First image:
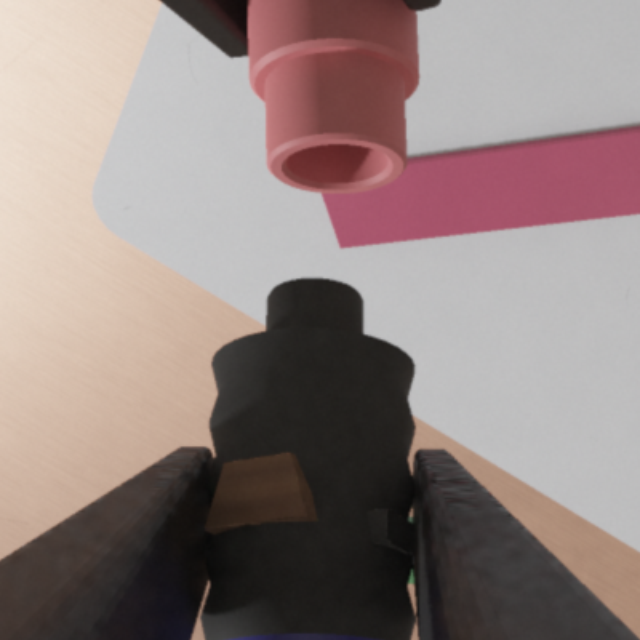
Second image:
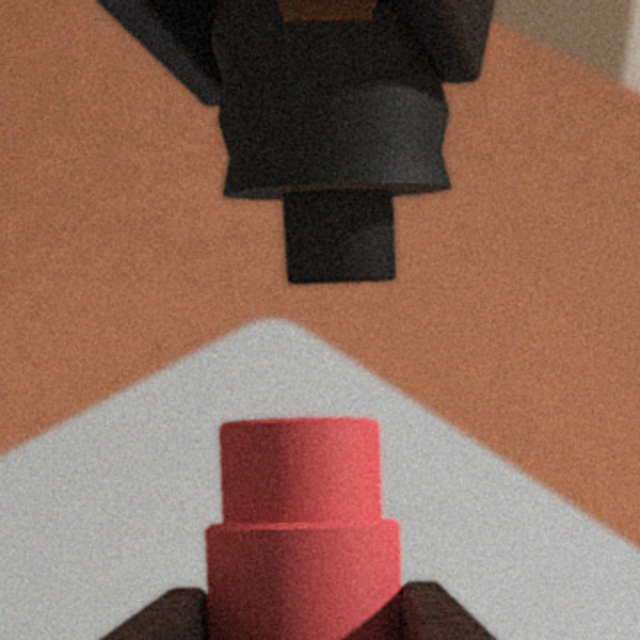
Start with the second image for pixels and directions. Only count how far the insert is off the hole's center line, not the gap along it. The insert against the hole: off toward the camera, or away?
away

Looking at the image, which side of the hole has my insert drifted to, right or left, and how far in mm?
Right, 4.0 mm

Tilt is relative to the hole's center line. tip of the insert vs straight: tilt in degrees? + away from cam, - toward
+7°
